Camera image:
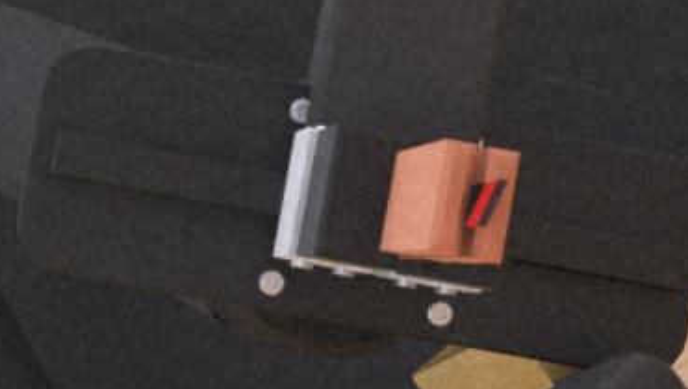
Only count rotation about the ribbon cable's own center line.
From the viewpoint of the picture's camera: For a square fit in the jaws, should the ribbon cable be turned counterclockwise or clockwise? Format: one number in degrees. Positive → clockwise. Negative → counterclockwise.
-15

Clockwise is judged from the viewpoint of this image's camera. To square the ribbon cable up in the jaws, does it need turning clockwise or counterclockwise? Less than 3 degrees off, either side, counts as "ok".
Counterclockwise

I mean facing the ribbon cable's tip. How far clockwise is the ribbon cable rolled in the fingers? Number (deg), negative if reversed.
+15
